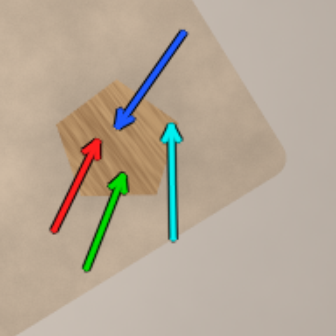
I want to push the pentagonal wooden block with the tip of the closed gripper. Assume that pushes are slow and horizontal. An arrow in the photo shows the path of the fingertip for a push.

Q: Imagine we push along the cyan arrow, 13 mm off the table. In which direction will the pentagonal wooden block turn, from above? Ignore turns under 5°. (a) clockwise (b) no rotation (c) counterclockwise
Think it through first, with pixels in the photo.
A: The push goes from (173, 238) to (171, 126).
In the photo, it goes mostly up.
The center of mass is at (117, 144).
The push's line passes right of the center of mass.
Pushing up, right of the center of mass, turns it counterclockwise.
Answer: c
